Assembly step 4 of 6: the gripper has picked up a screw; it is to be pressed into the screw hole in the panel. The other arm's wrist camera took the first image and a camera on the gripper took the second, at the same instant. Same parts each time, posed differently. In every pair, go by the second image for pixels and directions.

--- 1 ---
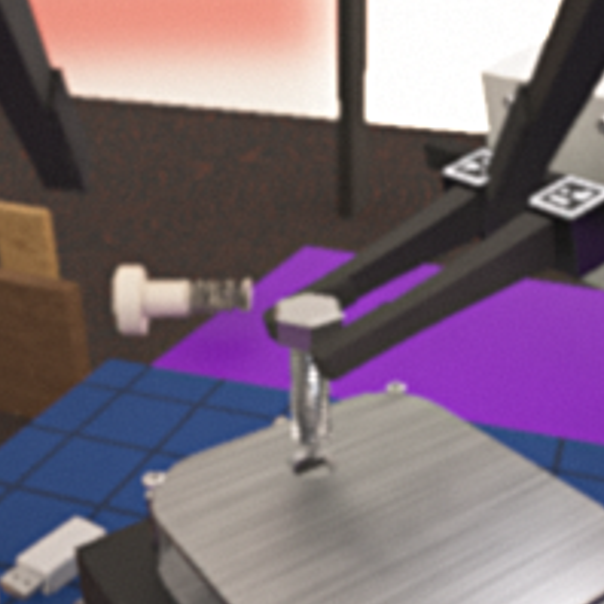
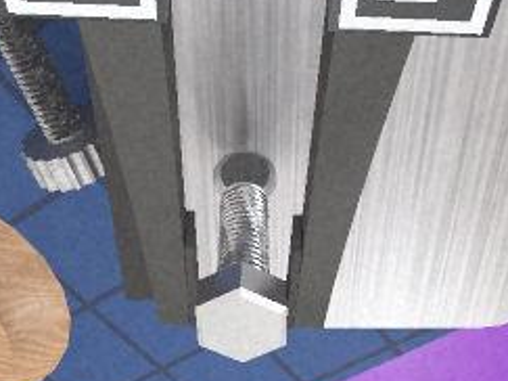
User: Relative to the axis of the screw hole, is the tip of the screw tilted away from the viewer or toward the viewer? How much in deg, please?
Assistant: 0.0°
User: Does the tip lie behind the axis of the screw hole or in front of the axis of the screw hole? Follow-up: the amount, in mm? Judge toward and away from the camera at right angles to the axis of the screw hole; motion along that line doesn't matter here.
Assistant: 0.0 mm
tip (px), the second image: (244, 201)
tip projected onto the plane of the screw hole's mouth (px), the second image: (244, 178)

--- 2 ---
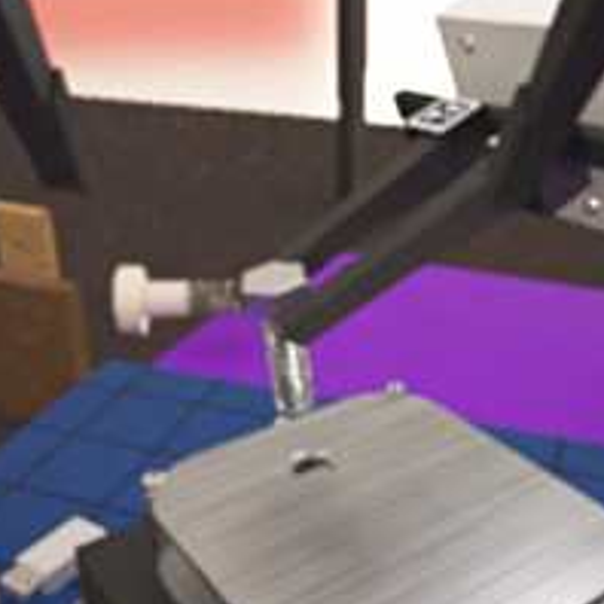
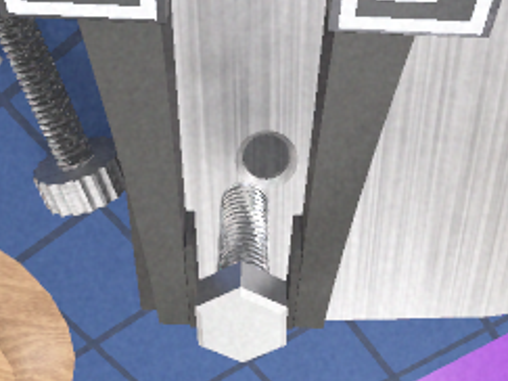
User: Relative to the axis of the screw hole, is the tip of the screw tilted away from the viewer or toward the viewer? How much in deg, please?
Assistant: 6.8° toward
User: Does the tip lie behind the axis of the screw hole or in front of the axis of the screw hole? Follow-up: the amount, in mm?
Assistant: 0.7 mm behind
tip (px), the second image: (244, 201)
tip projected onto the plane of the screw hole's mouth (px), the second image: (242, 165)

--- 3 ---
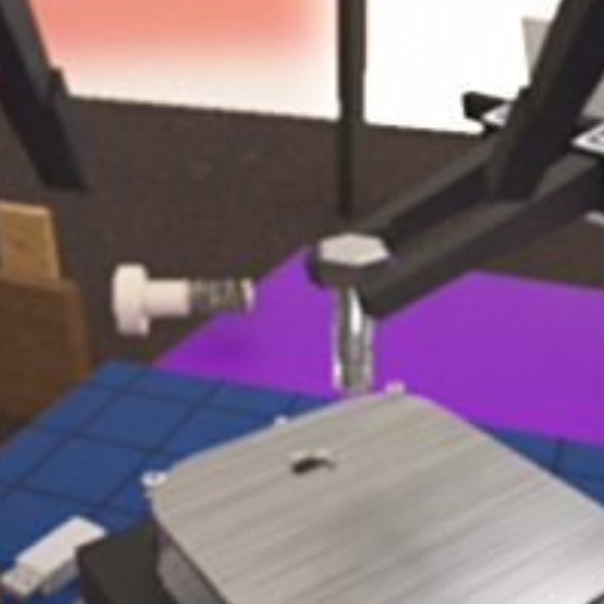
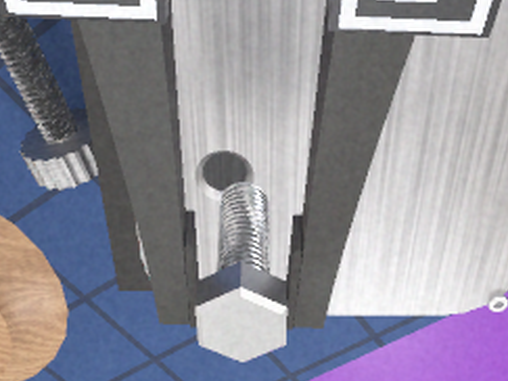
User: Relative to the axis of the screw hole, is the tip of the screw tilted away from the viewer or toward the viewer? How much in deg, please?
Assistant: 0.0°
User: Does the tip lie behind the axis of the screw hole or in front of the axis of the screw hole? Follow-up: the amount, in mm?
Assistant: 9.8 mm in front
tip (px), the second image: (244, 201)
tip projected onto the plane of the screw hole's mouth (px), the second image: (245, 138)
